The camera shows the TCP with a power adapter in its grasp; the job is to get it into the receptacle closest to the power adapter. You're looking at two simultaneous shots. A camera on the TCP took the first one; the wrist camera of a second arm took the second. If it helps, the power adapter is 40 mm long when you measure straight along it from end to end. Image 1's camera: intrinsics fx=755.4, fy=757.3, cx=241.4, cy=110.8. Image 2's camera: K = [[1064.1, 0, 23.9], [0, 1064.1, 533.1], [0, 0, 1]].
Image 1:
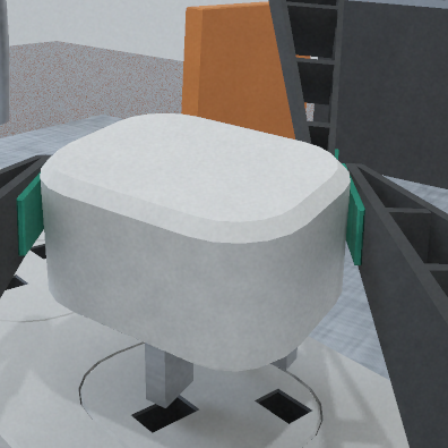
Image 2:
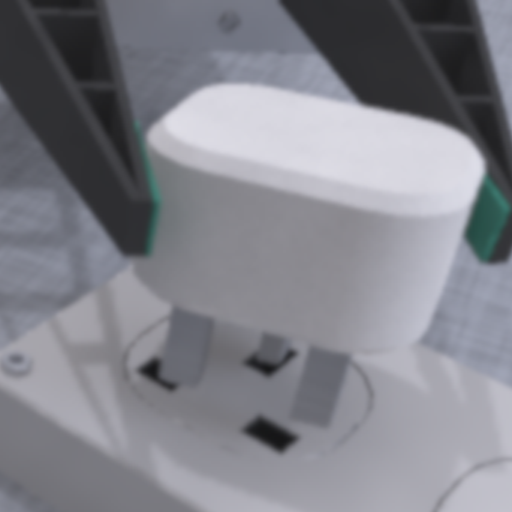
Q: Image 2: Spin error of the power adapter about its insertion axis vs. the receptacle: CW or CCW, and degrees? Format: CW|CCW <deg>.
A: CCW 16
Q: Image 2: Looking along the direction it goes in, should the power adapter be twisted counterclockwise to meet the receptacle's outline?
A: No.
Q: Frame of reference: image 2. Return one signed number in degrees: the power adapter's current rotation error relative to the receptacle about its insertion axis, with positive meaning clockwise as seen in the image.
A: -16
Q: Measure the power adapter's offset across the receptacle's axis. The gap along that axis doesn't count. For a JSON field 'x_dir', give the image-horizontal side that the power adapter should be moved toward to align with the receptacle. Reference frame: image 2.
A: left
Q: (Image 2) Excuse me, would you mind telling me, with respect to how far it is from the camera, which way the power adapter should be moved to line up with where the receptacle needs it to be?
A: Farther from the camera
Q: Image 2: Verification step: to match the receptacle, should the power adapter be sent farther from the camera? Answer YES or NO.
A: YES
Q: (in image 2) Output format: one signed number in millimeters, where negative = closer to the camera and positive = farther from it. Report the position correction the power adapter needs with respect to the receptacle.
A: 2.5
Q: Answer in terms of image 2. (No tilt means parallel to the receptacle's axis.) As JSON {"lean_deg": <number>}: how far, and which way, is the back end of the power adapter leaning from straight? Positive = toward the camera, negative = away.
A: {"lean_deg": -7}
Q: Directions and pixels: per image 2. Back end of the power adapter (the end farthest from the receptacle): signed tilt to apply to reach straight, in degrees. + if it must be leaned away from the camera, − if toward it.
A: -7°
